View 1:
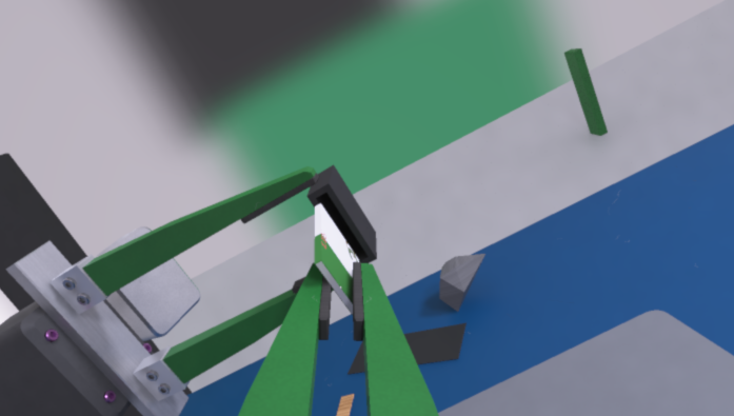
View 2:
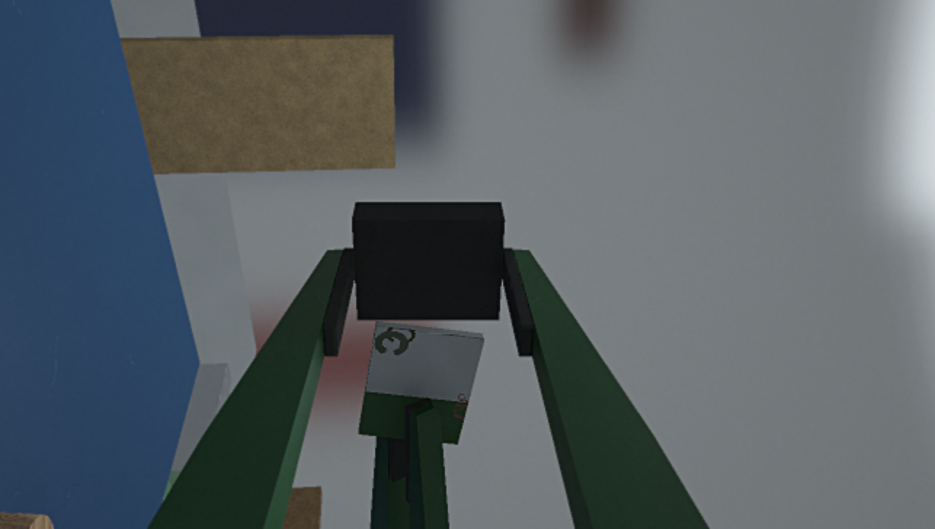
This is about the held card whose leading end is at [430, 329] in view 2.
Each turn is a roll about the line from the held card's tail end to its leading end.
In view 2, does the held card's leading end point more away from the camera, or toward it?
toward
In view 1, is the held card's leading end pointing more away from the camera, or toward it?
away
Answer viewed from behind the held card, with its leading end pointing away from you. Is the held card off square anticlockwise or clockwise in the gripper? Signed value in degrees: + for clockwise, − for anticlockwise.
-31
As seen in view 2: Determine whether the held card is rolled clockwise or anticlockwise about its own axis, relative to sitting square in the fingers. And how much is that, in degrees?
clockwise, 31°
